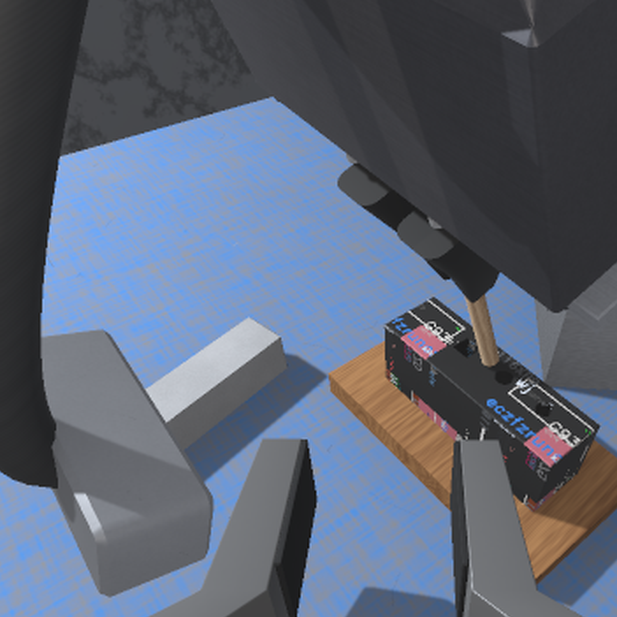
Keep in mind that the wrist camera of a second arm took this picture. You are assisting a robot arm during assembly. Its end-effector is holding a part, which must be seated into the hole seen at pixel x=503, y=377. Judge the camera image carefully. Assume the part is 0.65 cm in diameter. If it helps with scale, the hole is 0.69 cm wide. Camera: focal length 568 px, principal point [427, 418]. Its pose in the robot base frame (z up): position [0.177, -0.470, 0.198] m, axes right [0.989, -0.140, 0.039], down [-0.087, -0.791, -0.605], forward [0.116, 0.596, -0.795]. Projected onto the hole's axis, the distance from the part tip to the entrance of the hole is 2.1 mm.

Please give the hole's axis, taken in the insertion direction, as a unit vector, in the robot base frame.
[0.00, 0.00, -1.00]
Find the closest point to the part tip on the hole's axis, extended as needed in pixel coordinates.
[504, 373]
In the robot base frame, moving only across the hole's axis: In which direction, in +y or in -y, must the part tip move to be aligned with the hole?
-y
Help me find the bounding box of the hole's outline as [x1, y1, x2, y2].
[494, 370, 513, 384]
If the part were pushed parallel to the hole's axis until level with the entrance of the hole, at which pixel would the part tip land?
[490, 364]
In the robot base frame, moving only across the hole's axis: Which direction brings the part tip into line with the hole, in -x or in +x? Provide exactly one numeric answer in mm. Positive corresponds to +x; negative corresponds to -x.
3.7
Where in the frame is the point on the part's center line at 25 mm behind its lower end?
[478, 310]
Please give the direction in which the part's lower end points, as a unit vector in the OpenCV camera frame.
[0.25, 0.59, 0.76]
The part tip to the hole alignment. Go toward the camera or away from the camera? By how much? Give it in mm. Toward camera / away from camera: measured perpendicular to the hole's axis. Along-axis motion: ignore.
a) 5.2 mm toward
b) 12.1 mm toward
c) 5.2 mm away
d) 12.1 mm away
a
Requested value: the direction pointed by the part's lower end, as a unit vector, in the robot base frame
[0.29, -0.05, -0.96]
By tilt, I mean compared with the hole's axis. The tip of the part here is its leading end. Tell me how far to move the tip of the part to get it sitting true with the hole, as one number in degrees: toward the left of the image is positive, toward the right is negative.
17°
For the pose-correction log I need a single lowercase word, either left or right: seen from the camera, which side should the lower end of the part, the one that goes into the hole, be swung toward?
left
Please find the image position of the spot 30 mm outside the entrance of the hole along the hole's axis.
[517, 315]
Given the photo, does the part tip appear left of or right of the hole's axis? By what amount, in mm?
left, 5.9 mm
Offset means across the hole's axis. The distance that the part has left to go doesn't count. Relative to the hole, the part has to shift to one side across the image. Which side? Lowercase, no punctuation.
right
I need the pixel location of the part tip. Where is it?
[490, 360]
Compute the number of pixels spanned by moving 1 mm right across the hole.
2.8
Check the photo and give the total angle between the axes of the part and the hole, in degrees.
17°
